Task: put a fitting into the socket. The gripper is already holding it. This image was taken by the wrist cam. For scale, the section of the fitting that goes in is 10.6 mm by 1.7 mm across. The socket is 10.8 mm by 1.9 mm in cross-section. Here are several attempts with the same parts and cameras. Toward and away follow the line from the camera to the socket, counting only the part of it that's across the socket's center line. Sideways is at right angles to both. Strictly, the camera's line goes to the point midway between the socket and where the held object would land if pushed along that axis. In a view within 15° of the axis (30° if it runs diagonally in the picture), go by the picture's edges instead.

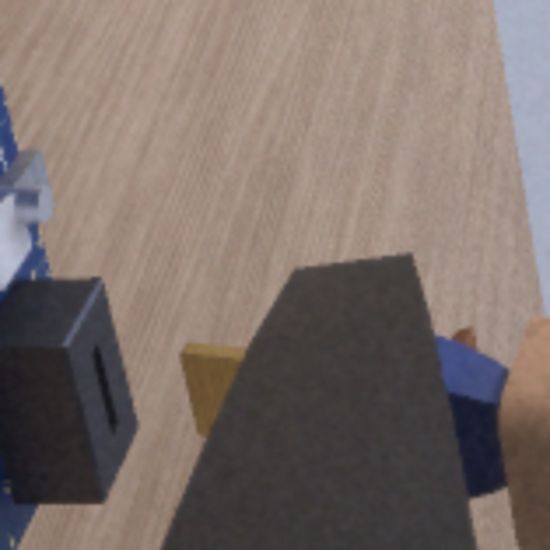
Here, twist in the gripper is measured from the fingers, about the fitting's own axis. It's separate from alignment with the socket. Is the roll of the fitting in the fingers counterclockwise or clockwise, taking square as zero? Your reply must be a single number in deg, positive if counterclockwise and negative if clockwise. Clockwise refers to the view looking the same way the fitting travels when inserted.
0

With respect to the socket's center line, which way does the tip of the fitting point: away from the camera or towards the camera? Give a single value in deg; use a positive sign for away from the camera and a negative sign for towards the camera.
+8

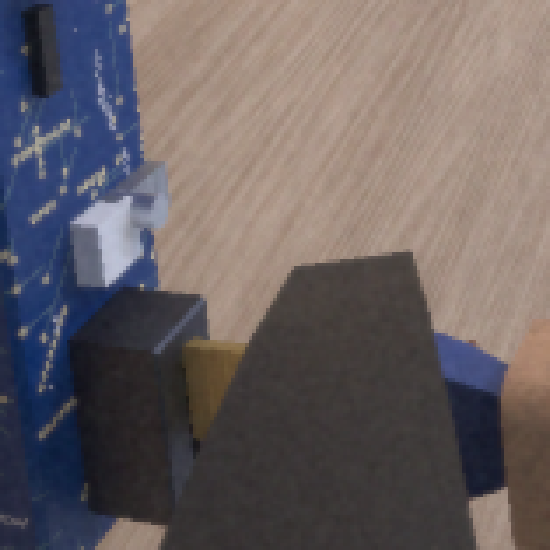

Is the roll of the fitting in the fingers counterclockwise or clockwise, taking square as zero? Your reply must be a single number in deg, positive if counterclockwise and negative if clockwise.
-9

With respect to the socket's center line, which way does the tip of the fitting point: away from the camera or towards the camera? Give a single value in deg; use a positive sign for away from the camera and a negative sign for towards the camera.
+1

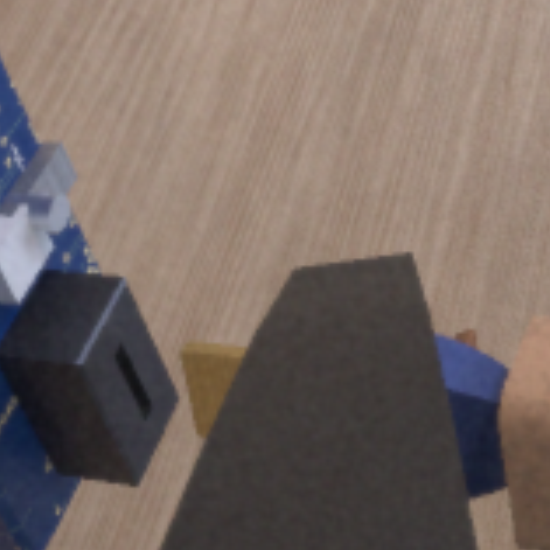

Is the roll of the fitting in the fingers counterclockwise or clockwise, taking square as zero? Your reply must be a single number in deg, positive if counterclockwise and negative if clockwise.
-2

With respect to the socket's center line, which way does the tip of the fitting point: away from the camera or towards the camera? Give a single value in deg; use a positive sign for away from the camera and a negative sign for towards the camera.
0

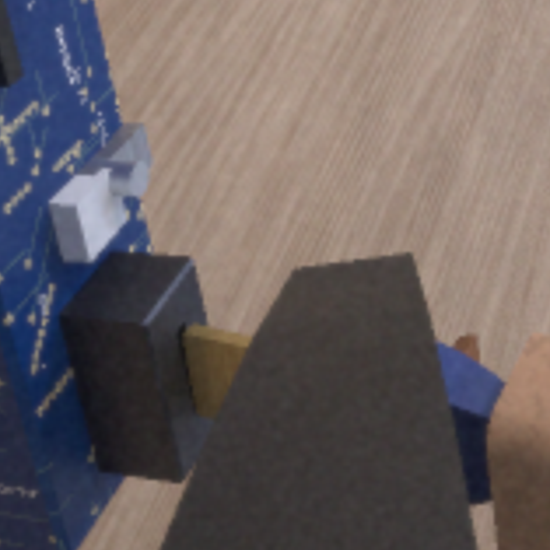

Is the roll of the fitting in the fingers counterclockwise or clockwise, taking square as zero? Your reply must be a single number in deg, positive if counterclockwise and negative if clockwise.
0

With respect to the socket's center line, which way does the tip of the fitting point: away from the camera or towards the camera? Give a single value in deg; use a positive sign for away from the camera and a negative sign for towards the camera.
+2

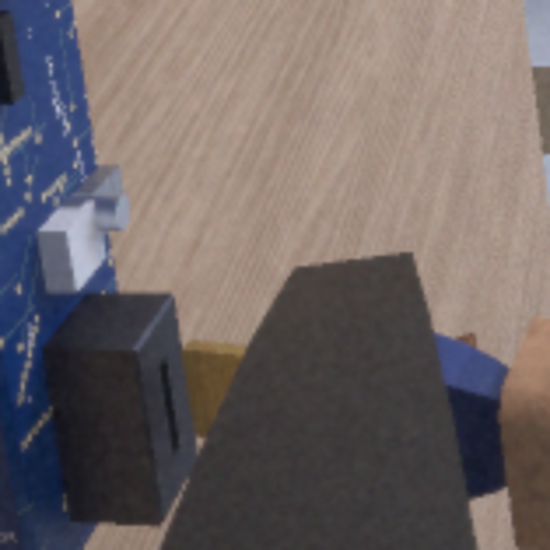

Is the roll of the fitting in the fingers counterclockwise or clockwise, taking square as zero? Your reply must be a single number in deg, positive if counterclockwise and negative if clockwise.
-5

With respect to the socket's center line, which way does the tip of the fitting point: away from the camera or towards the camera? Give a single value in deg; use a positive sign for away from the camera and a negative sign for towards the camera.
+7

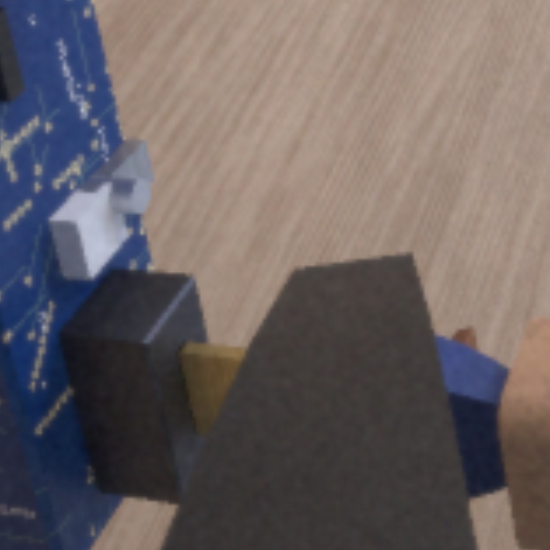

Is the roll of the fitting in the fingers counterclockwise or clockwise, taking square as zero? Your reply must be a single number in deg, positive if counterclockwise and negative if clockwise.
0

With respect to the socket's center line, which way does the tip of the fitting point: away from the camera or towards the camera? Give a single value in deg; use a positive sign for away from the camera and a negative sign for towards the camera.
0
